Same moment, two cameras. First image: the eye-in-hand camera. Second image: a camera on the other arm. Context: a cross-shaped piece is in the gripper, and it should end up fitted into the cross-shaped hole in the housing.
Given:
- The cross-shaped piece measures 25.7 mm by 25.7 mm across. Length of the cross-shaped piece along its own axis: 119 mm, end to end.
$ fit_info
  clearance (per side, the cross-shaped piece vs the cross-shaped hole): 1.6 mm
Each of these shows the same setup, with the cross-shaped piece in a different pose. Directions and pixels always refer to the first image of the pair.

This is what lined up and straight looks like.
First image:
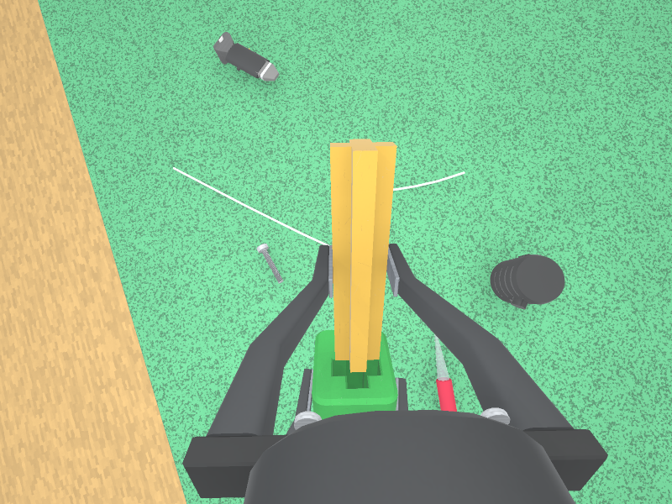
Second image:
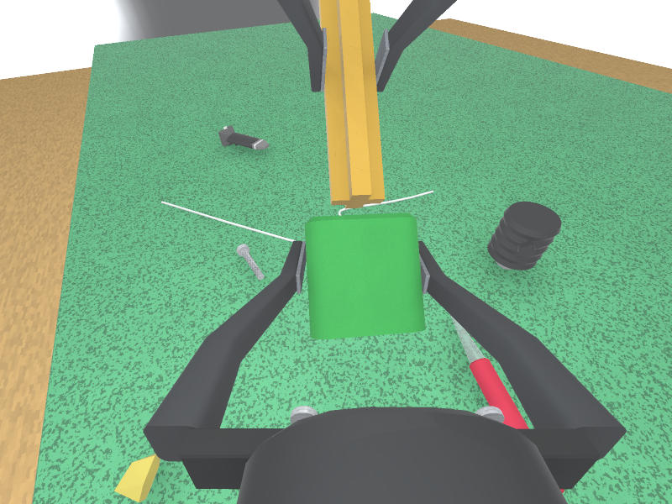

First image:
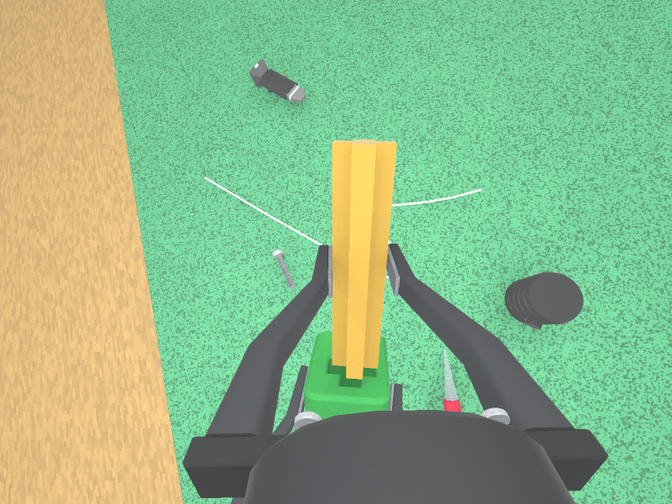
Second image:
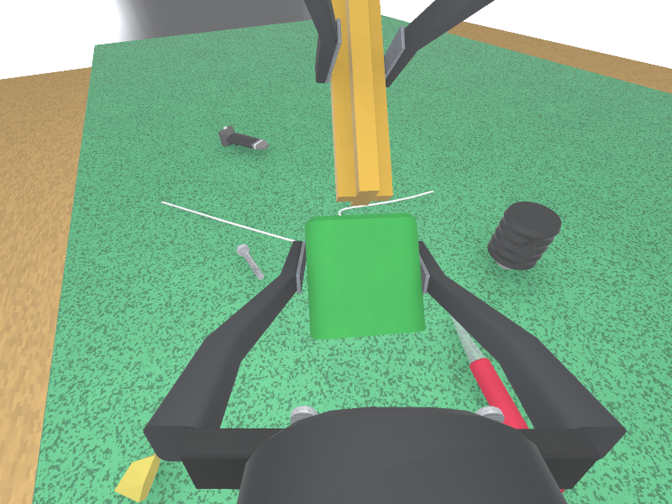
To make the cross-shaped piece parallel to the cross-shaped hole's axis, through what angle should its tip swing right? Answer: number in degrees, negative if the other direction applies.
0.7
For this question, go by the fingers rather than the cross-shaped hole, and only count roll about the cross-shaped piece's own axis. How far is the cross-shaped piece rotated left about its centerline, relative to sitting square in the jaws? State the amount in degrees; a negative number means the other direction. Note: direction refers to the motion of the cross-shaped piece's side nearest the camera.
5.9
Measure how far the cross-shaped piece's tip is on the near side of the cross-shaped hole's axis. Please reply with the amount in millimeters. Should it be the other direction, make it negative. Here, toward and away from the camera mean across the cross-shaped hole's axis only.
6.2
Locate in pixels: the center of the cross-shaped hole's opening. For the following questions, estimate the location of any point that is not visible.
(351, 366)
